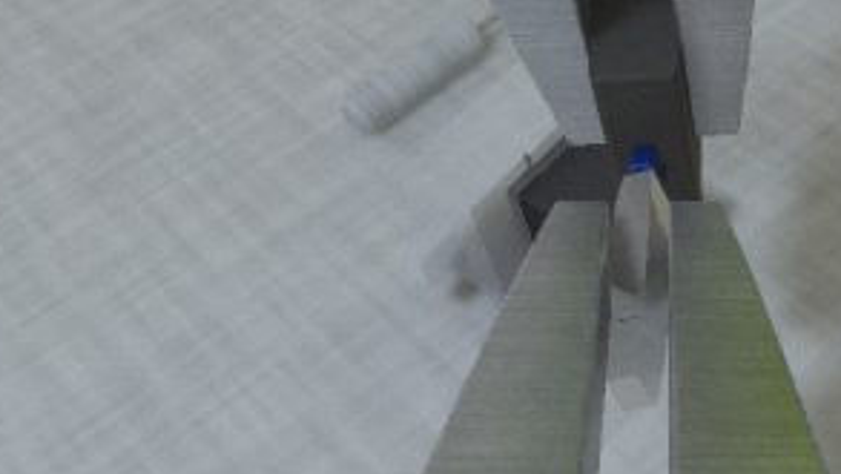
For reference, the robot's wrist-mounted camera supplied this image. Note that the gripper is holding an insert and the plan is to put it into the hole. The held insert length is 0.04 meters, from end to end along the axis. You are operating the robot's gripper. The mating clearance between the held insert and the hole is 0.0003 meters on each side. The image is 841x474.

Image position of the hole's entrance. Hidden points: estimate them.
(654, 174)
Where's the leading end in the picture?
(649, 154)
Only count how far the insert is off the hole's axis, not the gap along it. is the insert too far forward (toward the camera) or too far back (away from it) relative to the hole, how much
too far forward, 6.8 mm
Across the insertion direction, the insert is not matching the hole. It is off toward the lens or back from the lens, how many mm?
Toward the lens, 6.8 mm.
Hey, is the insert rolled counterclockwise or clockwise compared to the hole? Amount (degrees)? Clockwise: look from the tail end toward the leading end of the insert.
Hard to tell from this view: probably between 10.0° counterclockwise and 39.0° counterclockwise. A closer look or another angle would help.
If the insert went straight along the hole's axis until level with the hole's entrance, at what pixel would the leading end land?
(649, 144)
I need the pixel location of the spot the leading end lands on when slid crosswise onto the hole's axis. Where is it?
(654, 185)
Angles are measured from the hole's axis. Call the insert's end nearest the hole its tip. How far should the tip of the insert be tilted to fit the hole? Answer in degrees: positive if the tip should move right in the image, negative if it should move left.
-2.6°
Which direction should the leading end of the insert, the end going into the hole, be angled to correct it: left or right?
left
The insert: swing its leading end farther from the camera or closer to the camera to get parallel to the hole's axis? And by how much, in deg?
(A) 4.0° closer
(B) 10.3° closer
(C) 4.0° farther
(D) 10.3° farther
B
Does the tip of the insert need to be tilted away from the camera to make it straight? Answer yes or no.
no
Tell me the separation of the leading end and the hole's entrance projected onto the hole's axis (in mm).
1.8
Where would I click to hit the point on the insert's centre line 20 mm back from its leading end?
(640, 264)
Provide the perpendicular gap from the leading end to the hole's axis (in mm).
6.8
